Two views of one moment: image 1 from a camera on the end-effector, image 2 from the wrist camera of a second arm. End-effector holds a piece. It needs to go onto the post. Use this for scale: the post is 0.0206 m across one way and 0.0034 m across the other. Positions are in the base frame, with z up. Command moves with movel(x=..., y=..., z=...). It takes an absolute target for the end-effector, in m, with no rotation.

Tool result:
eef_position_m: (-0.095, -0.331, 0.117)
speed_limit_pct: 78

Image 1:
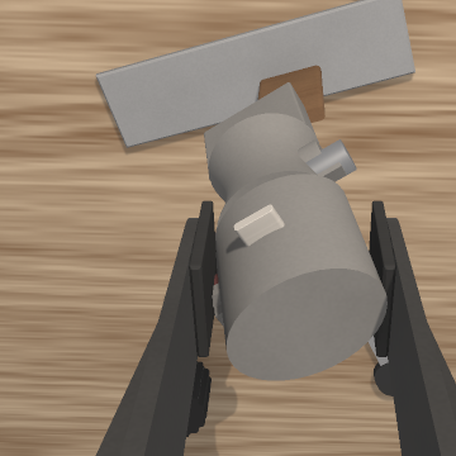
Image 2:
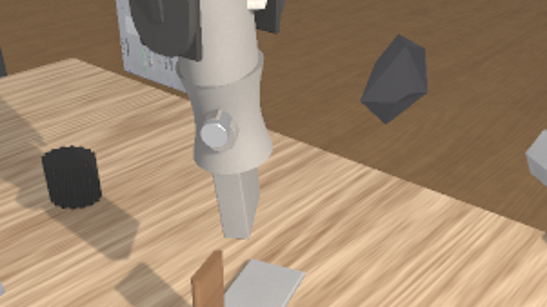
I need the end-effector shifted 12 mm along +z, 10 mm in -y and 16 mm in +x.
movel(x=-0.079, y=-0.341, z=0.129)
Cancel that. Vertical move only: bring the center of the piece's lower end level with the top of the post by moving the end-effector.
movel(x=-0.095, y=-0.331, z=0.098)
